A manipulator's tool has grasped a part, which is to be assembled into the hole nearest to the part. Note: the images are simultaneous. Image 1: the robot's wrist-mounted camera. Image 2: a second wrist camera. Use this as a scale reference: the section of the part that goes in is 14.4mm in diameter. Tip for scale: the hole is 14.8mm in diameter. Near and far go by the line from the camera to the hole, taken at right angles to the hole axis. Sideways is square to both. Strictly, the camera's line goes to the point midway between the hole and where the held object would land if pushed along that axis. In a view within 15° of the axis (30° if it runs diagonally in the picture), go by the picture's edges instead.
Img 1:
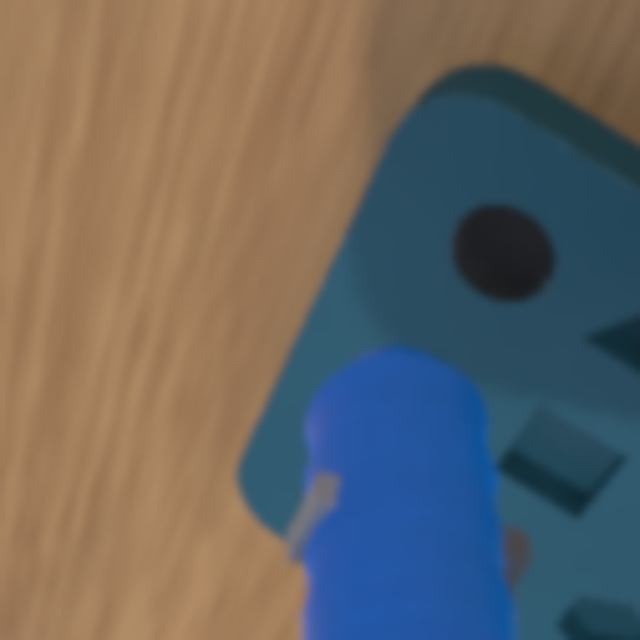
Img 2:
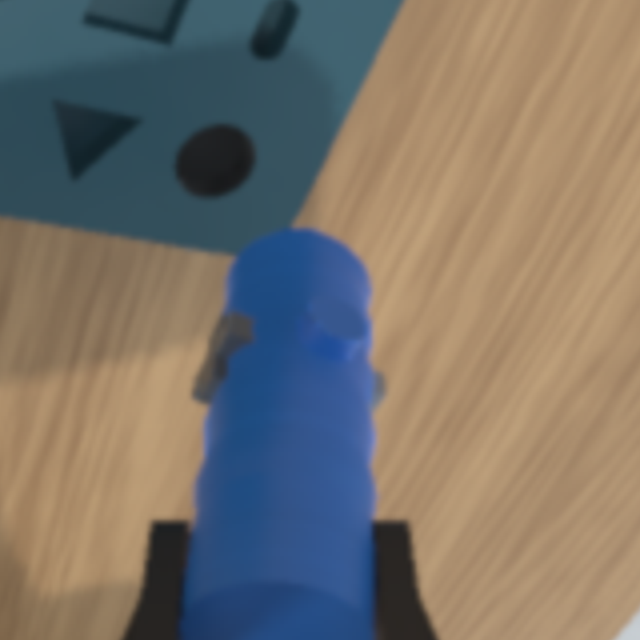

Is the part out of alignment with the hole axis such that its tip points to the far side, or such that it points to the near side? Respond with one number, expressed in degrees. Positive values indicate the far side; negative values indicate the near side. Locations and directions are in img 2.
11

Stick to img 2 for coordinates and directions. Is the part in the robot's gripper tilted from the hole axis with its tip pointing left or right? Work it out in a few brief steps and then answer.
Tip at [299, 265]
50 mm back along its center line: [283, 519]
If it were straight, that would be at [446, 506]
The difference has a component of 144.7 px left
At about 8.75 px/mm, that's 144.7 / 8.75 = 16.5 mm
Its tail end leans asin(16.5 / 50) = 19° that way, so its tip points right
=> Right

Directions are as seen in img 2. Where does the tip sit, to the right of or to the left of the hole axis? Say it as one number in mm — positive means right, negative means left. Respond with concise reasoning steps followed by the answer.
Tip at [299, 265], hole at [215, 161]
Gap along the axis ≈ 34.3 mm
Pushed straight in, it lands at [232, 157]
Its miss has a component of 16.3 px right
Scale that way ≈ 5.72 px/mm
Offset = 16.3 / 5.72 = 2.8 mm
=> 2.8
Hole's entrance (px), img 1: [502, 254]
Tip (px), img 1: [395, 394]
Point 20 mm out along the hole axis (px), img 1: [457, 333]
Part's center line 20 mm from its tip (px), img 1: [402, 509]
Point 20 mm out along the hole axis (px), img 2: [251, 220]
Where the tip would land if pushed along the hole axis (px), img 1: [481, 252]

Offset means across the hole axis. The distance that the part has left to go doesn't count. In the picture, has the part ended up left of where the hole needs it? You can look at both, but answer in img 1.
Yes

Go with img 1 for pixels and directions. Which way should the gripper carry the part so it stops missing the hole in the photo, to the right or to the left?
It should carry it to the right.
